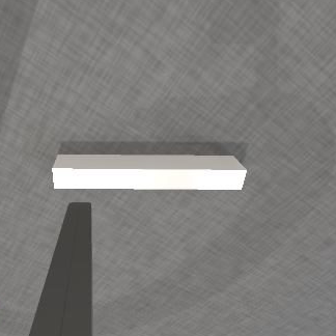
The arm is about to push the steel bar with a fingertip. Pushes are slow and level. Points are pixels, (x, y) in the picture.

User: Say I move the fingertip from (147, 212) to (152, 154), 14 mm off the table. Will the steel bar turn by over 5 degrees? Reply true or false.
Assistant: true
